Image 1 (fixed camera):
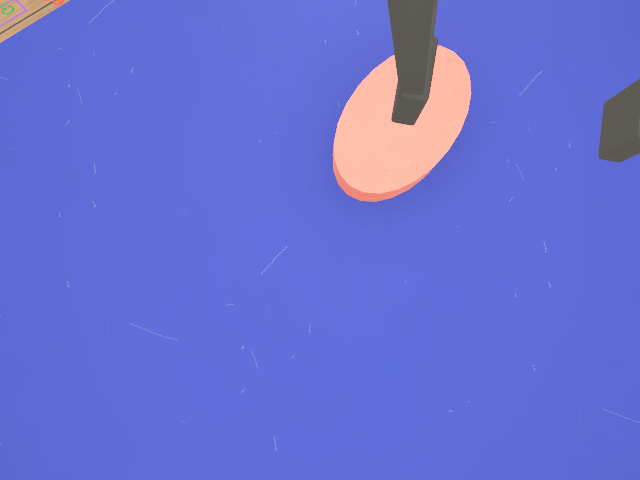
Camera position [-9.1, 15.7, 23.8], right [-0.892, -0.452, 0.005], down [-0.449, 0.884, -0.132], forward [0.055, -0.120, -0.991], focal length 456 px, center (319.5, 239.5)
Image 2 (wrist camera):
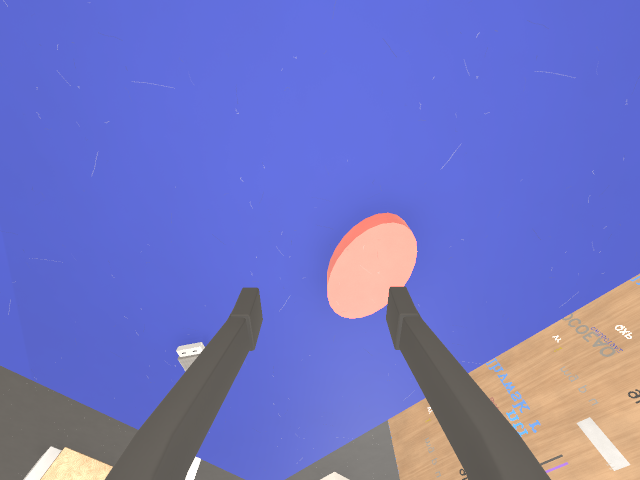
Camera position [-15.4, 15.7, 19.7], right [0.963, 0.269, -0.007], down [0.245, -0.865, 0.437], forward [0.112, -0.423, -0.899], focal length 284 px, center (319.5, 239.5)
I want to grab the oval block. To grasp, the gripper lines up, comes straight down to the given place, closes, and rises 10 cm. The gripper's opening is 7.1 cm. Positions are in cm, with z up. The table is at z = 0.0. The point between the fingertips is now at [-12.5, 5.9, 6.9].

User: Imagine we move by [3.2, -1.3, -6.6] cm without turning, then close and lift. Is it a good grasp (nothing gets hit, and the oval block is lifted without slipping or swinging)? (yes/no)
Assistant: no

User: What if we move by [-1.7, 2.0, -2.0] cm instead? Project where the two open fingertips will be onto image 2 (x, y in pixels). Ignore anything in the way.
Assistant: [245, 250] and [365, 249]

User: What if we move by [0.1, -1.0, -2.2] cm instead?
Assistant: [267, 294] and [376, 293]

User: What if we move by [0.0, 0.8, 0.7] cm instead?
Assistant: [261, 300] and [395, 299]

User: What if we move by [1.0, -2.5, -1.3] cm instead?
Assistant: [273, 324] and [383, 324]

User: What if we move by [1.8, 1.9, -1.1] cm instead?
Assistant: [301, 273] and [424, 272]
